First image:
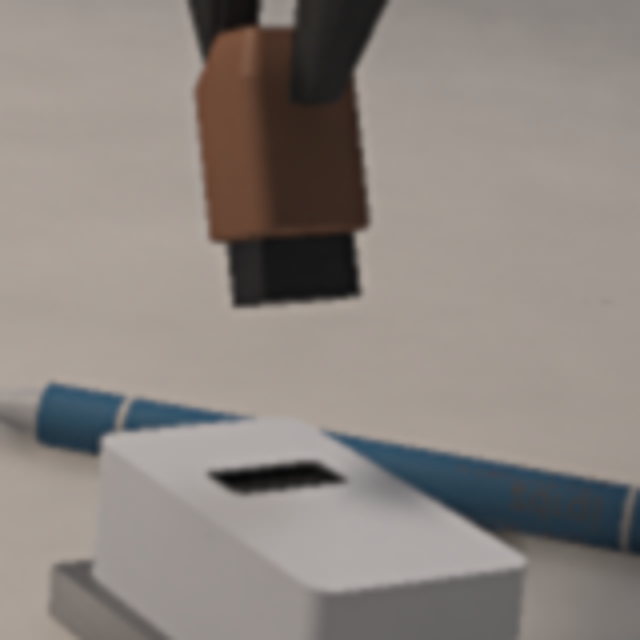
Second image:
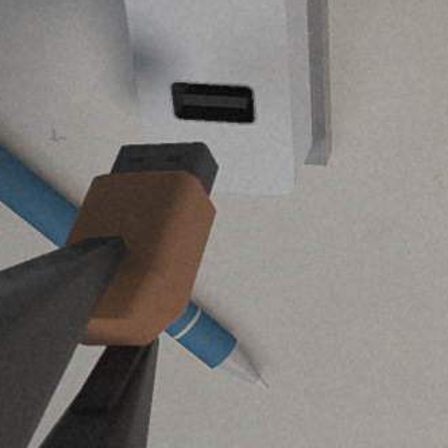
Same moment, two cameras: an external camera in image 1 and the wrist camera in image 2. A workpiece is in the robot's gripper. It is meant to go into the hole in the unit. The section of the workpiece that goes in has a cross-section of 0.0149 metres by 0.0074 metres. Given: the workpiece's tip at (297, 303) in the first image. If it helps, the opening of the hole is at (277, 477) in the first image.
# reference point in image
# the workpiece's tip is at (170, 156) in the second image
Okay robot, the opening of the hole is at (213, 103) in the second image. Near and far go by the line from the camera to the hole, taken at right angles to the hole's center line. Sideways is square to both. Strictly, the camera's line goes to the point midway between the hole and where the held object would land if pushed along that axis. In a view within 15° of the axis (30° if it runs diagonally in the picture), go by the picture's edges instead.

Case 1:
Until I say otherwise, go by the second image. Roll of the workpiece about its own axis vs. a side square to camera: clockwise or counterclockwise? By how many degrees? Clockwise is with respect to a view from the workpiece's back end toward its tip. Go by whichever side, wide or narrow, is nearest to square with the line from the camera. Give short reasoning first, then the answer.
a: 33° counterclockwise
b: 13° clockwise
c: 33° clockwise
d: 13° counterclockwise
Across its tip, its midline runs from (128, 158) to (213, 154)
Square to the camera, that would run from (125, 142) to (214, 170)
So it's rolled about 33° counterclockwise
Answer: a
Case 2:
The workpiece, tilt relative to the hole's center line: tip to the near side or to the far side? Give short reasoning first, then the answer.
Tip at (170, 156)
30 mm back along its center line: (110, 317)
If it were straight, that would be at (93, 265)
The difference has a component of 48.2 px to the far side
At about 5.46 px/mm, that's 48.2 / 5.46 = 8.8 mm
Its back end leans asin(8.8 / 30) = 17° that way, so its tip points to the near side
Answer: Near side
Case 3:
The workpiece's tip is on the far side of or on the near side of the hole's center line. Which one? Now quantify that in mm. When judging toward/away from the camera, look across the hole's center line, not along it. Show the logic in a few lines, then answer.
The second image: tip at (170, 156), hole at (213, 103)
The first image: tip at (297, 303), hole at (277, 477)
Let g be the gap along the axis, d the offset away from the second image's camera, and s the offset to the right in the second image
s ≈ -0.7 mm
In the second image it looks 11.2 mm out along the axis: 0.53 g + 0.85 d = 11.2
In the first image it looks 20.6 mm out along the axis: 0.94 g + 0.33 d + 0.01 s = 20.6
Solving: g = 22.1 mm, d = -0.6 mm
Answer: Near side, 0.6 mm
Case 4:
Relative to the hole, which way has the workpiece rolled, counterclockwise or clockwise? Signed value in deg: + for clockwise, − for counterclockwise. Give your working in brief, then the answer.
Across its tip, its midline runs from (128, 158) to (213, 154)
Matched to the hole, that would run from (126, 153) to (215, 159)
So it's rolled about 9° counterclockwise
Answer: -9
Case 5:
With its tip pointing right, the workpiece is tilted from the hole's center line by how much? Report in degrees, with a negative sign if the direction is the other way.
-11
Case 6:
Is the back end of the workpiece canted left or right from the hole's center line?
Right
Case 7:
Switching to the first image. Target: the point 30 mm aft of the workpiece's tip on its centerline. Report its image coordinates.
(271, 51)
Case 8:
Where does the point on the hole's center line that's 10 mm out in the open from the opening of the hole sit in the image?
(283, 398)
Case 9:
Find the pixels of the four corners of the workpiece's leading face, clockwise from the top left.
(228, 309), (268, 303), (365, 296), (325, 302)
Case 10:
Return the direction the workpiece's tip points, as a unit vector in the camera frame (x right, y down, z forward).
[0.10, 0.99, -0.08]
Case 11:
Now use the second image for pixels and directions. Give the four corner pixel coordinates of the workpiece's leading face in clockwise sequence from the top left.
(119, 144), (205, 140), (221, 168), (137, 172)
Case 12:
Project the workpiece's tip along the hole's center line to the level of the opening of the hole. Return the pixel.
(211, 99)
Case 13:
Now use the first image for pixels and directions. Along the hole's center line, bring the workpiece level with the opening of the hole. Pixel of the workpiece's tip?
(282, 479)
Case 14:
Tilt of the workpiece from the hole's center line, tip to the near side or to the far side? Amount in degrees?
Near side, 18°
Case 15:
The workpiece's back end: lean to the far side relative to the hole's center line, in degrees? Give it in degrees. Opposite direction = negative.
+18
